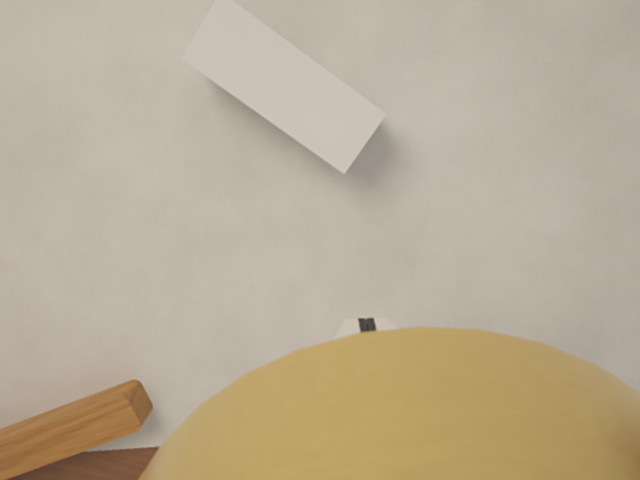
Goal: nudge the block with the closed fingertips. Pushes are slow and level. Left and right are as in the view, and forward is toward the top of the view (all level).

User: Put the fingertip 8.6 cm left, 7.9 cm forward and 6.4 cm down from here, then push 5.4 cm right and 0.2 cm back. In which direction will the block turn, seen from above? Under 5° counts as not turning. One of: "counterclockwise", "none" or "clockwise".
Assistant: clockwise

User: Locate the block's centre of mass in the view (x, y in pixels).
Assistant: [287, 89]
